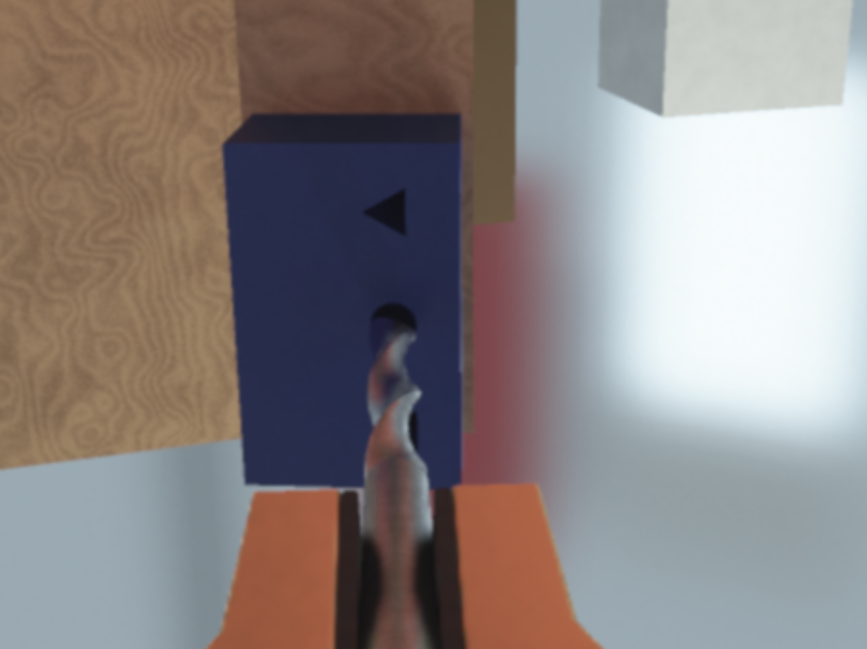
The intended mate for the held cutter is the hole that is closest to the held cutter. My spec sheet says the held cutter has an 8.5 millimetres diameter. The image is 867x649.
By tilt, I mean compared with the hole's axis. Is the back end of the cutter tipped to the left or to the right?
right
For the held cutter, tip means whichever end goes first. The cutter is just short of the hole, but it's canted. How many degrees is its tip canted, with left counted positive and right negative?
+5°
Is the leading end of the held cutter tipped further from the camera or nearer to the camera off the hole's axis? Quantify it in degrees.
further, 3°
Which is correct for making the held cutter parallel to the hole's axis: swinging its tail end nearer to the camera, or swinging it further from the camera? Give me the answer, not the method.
further
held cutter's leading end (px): (392, 329)
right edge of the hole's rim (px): (416, 329)
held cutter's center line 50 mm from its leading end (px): (396, 491)
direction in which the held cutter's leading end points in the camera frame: [-0.02, -0.20, 0.98]
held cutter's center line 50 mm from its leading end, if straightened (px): (361, 502)
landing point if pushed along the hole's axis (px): (393, 324)
